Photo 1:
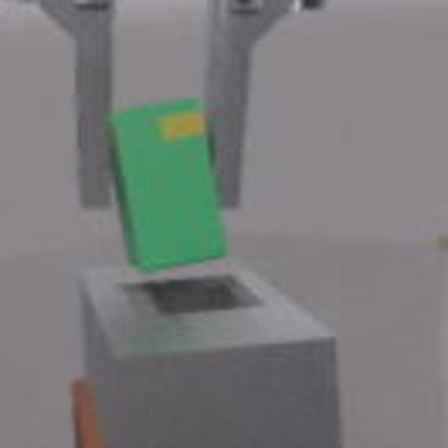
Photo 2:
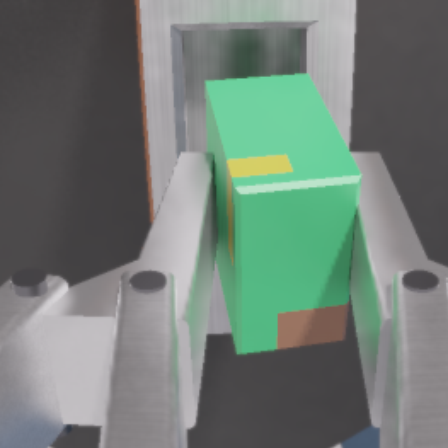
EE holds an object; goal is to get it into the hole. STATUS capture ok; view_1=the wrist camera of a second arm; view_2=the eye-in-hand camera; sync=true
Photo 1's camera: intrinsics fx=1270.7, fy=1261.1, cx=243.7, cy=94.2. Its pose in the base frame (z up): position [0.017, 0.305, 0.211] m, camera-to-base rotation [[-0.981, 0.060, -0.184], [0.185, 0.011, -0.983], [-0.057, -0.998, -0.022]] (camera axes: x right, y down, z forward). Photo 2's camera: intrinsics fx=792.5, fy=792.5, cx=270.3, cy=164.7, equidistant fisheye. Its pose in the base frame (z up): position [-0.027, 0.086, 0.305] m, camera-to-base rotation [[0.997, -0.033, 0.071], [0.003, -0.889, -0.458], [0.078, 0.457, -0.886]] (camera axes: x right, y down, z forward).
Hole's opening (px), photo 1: x=186, y=294
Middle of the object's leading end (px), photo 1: x=176, y=262
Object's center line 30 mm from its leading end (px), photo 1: x=152, y=134
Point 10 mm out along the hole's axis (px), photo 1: x=184, y=251
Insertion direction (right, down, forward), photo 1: [0.06, 1.00, 0.02]
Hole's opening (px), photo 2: x=245, y=127
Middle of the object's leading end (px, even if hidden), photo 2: x=255, y=155
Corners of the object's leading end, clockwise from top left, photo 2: x=209, y=82, x=303, y=75, x=296, y=219, x=213, y=227
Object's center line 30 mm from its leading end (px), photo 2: x=288, y=251
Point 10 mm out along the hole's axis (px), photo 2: x=248, y=148
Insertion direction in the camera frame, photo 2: [-0.08, -0.46, 0.89]
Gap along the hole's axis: 7.2 mm
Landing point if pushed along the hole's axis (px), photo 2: x=253, y=139
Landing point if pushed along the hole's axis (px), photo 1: x=178, y=293
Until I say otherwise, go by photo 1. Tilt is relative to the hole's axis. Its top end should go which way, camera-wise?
Toward the camera.
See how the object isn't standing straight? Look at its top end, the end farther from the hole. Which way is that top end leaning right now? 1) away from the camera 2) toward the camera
1
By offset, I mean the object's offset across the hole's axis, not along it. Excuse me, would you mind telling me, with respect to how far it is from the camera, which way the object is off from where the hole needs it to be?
Too far from the camera
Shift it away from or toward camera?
Toward
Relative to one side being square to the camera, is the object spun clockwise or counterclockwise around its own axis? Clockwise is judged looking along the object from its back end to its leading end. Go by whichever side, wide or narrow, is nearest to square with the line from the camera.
Counterclockwise
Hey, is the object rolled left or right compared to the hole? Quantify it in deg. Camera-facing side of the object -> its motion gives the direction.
0.0 degrees
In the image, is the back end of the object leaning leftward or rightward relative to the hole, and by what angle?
Leftward, 7.4°
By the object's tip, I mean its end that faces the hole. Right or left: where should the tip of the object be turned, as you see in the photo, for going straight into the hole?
left
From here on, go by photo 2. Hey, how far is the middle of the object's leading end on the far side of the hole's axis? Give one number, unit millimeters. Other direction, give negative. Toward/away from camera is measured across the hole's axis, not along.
3.0
